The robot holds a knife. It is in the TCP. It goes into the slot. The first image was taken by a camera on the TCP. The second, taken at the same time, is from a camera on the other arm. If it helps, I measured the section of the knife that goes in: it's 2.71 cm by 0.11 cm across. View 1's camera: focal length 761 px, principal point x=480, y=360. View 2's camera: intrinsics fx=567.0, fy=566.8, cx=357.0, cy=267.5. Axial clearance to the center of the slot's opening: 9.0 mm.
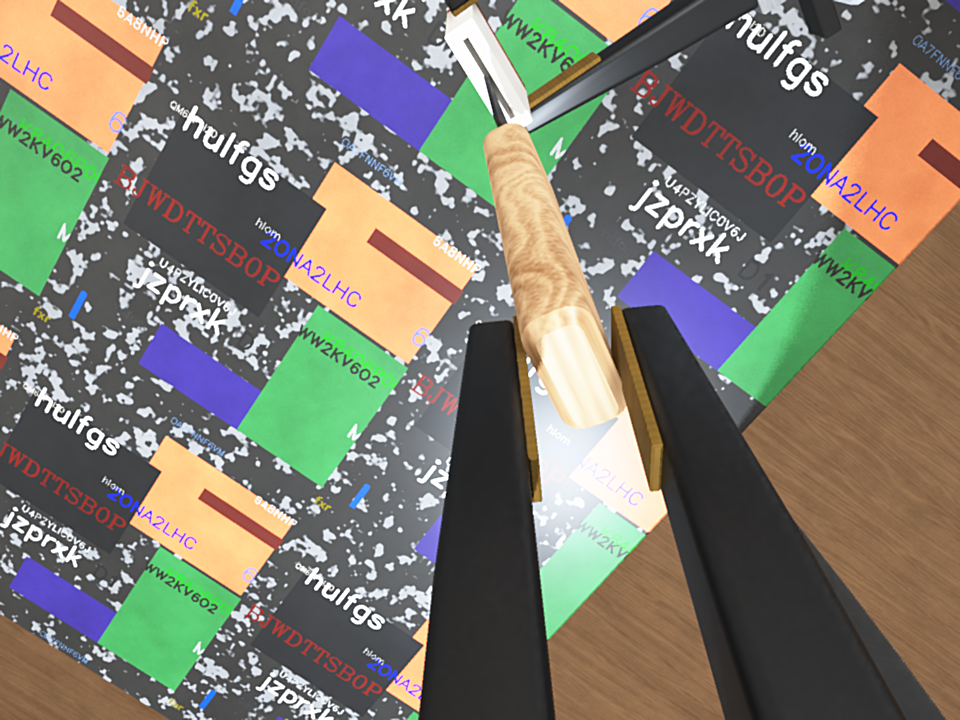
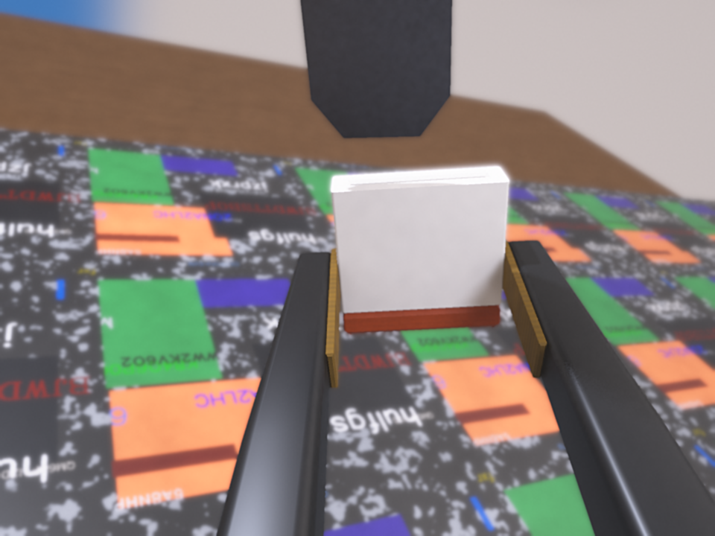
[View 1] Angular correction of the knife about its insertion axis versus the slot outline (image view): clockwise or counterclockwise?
counterclockwise
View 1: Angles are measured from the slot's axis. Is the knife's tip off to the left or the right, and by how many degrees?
The left, 3°
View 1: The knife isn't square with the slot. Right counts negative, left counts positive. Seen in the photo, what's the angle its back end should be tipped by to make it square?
3°
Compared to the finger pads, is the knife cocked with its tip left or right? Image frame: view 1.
Left
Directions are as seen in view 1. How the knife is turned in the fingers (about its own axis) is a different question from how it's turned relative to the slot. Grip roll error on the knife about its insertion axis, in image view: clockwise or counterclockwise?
counterclockwise
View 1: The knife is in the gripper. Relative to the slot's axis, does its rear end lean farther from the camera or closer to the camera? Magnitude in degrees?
Closer, 1°
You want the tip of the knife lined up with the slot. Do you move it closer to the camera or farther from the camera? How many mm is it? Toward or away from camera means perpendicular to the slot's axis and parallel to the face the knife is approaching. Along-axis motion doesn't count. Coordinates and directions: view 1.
Closer, 6.6 mm
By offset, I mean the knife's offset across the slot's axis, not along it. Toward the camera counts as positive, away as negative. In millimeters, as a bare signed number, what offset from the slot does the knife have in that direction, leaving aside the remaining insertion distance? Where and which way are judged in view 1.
-6.6
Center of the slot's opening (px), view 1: x=489, y=80
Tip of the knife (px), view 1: x=501, y=110
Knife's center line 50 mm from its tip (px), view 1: x=519, y=172
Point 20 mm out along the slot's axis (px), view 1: x=491, y=101
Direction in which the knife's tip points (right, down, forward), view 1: [-0.06, -0.57, 0.82]
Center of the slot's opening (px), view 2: x=417, y=178
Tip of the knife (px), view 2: x=381, y=137
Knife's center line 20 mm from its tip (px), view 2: x=376, y=30
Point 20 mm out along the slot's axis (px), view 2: x=416, y=78
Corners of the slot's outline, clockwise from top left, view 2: x=350, y=181, x=484, y=173, x=486, y=176, x=350, y=184
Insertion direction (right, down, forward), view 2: [0.06, 0.88, 0.47]
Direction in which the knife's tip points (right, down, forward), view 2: [0.07, 0.85, 0.52]
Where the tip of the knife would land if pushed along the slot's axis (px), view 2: x=383, y=180
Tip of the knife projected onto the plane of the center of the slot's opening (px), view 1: x=500, y=100
